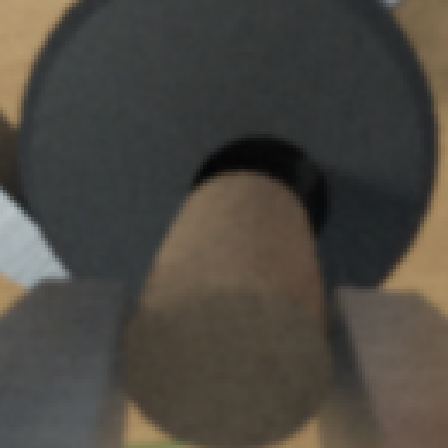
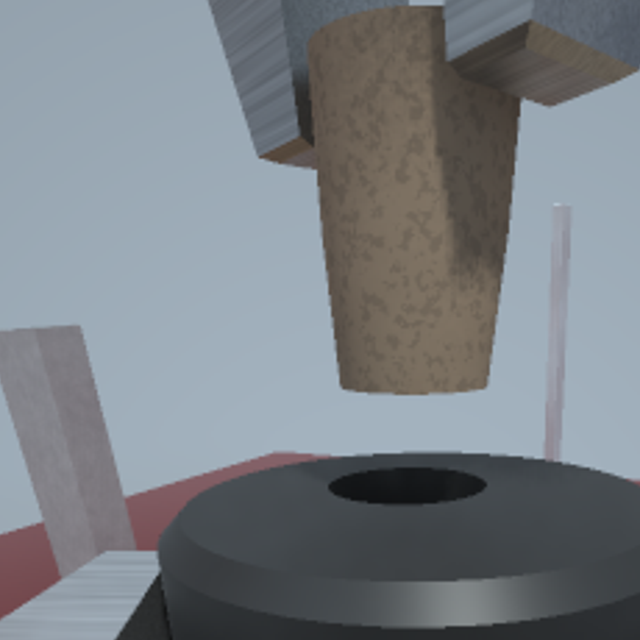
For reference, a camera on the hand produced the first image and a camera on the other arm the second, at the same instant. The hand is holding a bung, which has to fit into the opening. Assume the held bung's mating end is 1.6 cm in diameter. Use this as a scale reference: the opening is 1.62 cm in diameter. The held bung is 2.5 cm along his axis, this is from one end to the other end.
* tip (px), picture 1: (243, 236)
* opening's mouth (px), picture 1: (259, 204)
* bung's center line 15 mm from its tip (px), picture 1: (233, 309)
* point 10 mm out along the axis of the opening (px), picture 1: (257, 242)
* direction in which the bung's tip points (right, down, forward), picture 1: [0.10, -0.55, 0.83]
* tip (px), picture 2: (413, 385)
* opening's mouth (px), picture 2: (407, 484)
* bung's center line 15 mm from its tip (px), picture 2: (415, 197)
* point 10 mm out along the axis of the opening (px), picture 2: (406, 380)
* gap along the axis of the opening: 9.7 mm
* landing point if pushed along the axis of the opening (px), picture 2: (414, 487)
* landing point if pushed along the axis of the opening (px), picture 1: (246, 199)
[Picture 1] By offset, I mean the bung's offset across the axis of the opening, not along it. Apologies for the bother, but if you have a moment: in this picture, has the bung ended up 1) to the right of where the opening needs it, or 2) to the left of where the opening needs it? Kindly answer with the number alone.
2
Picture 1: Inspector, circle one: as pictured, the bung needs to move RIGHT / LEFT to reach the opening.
Right
